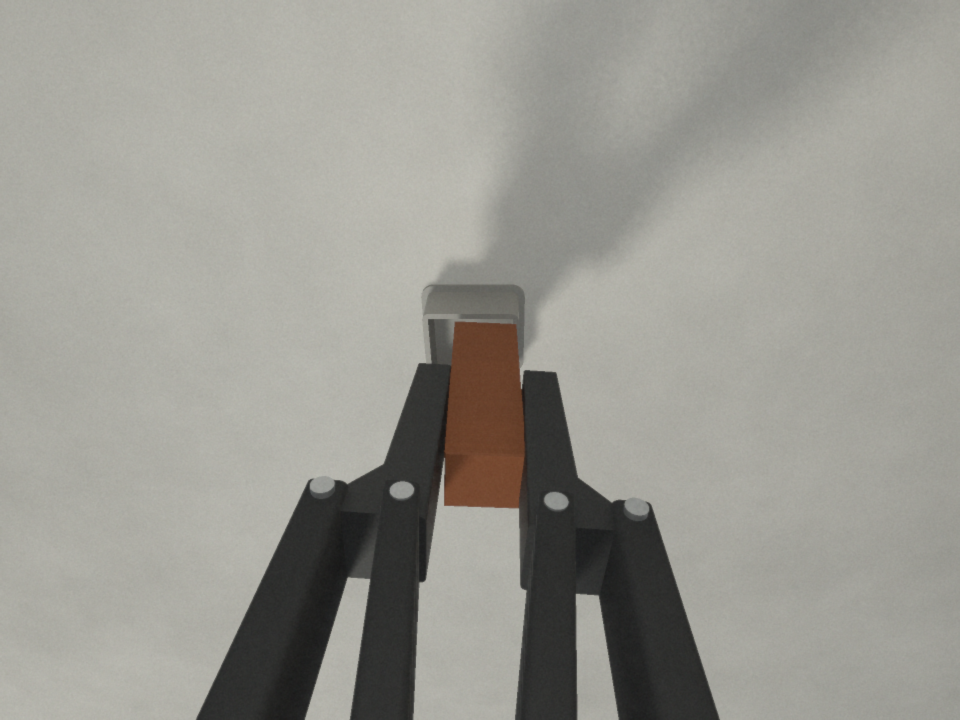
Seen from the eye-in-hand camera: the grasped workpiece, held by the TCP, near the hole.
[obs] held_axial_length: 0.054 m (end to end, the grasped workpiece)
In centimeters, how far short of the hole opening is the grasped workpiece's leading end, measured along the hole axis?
0.22 cm
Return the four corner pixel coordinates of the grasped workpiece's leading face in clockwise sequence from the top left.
x=454, y=320, x=516, y=323, x=511, y=372, x=453, y=369
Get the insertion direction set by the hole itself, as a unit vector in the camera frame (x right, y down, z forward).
[0.05, -0.57, 0.82]
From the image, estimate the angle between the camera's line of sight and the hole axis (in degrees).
35°
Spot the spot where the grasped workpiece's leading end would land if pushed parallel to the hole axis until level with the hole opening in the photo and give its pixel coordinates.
x=484, y=343
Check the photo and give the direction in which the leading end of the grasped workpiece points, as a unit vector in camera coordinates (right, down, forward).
[0.01, -0.59, 0.81]
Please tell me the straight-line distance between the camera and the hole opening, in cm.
18.6 cm
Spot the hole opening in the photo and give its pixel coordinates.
x=471, y=354
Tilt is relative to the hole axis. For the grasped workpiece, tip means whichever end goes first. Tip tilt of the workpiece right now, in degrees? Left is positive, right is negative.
+2°
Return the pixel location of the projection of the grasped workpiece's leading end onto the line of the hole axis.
x=471, y=358
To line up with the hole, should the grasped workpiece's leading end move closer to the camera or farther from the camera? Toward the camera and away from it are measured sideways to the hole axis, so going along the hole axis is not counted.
farther
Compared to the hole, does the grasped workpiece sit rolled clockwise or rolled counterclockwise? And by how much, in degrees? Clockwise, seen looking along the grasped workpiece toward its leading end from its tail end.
clockwise, 4°
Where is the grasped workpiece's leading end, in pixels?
x=484, y=347
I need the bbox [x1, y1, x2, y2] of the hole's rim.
[427, 318, 513, 387]
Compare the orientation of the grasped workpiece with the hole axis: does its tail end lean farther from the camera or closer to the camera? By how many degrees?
farther, 1°
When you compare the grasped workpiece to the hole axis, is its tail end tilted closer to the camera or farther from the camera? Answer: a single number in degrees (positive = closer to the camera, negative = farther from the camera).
-1
